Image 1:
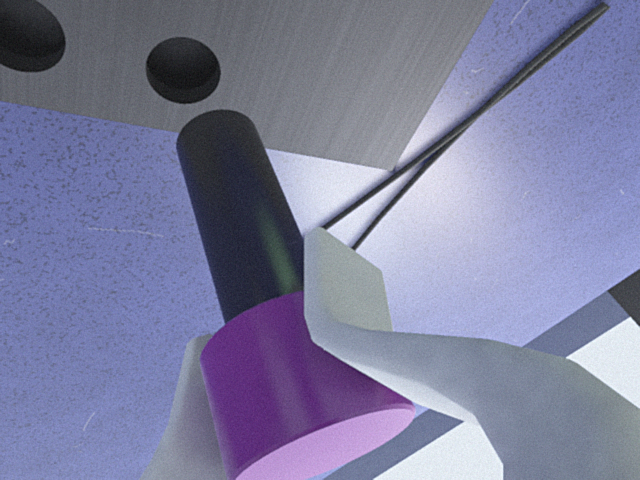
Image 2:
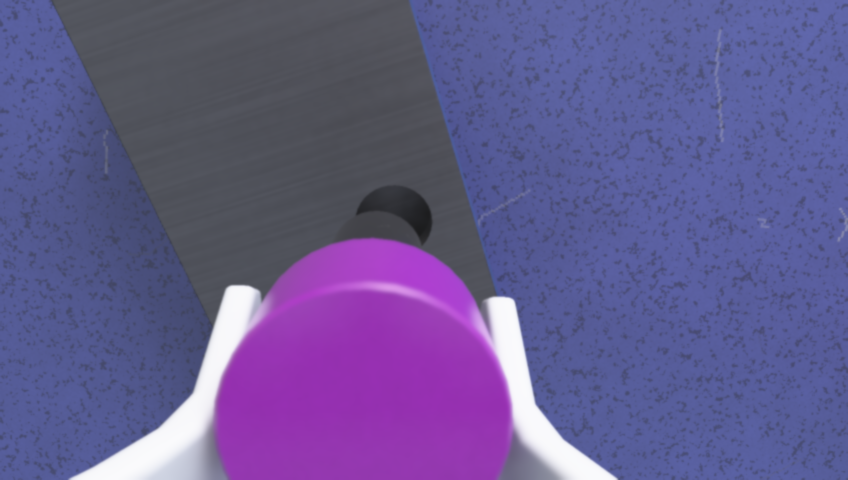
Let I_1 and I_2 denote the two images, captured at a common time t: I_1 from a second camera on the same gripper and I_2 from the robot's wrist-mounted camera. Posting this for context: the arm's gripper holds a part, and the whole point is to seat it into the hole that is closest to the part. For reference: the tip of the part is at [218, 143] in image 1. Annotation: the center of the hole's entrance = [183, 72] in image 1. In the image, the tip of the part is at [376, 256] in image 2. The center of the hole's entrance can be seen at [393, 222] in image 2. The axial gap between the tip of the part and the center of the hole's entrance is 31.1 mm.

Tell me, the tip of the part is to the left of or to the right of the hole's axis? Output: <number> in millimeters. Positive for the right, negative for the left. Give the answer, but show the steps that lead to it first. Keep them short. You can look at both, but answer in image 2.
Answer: Tip at [376, 256], hole at [393, 222]
Gap along the axis ≈ 31.1 mm
Pushed straight in, it lands at [379, 205]
Its miss has a component of 15.0 px to the left
Scale that way ≈ 4.18 px/mm
Offset = 15.0 / 4.18 = 3.6 mm
Answer: -3.6
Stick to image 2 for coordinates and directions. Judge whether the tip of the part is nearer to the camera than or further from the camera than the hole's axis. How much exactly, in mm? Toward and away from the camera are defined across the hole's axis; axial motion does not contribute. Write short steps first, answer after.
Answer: Image 2: tip at [376, 256], hole at [393, 222]
Image 1: tip at [218, 143], hole at [183, 72]
Let g be the gap along the axis, d the offset away from image 2's camera, and s the offset to the right in image 2
s ≈ -3.6 mm
In image 2 it looks 6.6 mm out along the axis: 0.34 g + 0.94 d + 0.03 s = 6.6
In image 1 it looks 14.7 mm out along the axis: 0.49 g - 0.51 d + 0.71 s = 14.7
Solving: g = 31.0 mm, d = -4.1 mm
Answer: 4.1 mm nearer
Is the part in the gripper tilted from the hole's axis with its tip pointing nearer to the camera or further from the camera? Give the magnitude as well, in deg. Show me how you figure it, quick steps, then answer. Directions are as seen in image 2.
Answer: Tip at [376, 256]
50 mm back along its center line: [369, 357]
If it were straight, that would be at [369, 414]
The difference has a component of 54.4 px nearer to the camera
At about 6.98 px/mm, that's 54.4 / 6.98 = 7.8 mm
Its tail end leans asin(7.8 / 50) = 9° that way, so its tip points further from the camera
Answer: 9 degrees further
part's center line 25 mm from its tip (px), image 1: [248, 230]
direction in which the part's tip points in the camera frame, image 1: [-0.34, -0.77, 0.54]
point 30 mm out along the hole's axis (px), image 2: [394, 274]
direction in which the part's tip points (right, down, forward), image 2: [-0.05, -0.22, 0.97]
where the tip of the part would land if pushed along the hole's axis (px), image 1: [205, 70]
